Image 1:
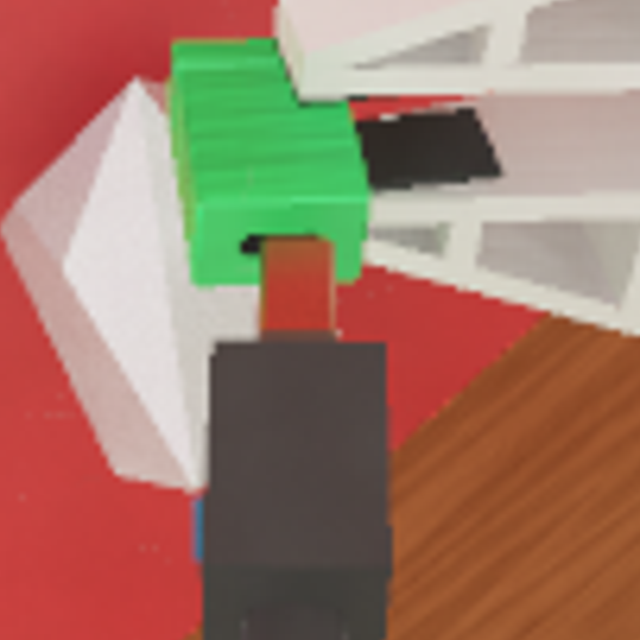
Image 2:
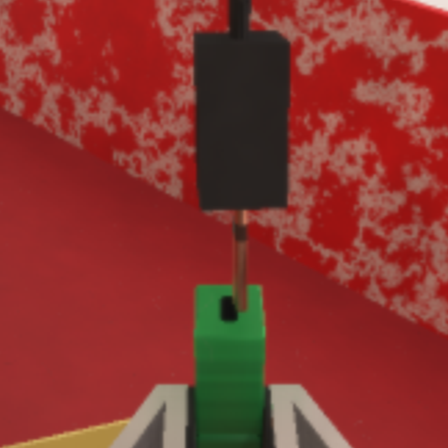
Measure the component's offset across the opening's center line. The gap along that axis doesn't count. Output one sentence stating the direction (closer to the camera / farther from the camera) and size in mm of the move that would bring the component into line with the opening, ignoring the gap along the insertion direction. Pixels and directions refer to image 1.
Move it 1.4 mm farther from the camera.

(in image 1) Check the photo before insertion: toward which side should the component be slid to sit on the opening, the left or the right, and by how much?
The left, 1.5 mm

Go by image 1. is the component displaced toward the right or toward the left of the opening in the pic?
toward the right

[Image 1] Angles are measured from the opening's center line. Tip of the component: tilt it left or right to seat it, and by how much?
Left by 8°

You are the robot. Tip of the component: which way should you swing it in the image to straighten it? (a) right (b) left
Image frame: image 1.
b

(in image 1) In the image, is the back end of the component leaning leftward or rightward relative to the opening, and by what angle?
Leftward, 8°
